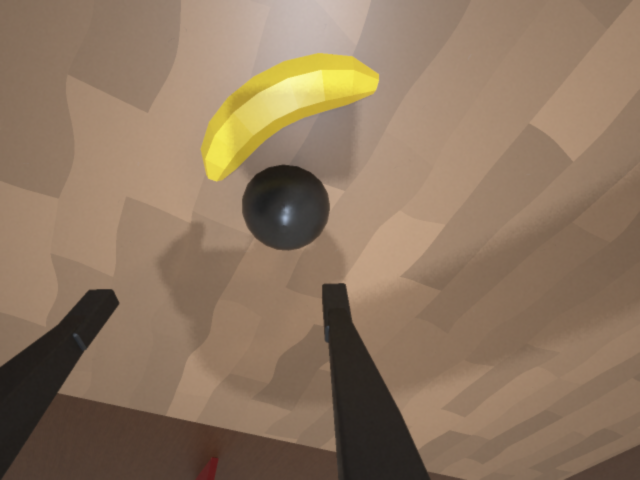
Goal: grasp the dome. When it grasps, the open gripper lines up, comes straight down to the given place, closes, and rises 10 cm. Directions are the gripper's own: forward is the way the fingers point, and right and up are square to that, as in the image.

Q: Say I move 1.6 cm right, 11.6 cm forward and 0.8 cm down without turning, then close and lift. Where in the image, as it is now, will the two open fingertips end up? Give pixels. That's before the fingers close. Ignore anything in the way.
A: (234, 187) and (336, 186)

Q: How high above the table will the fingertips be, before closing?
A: 1.6 cm

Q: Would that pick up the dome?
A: No.
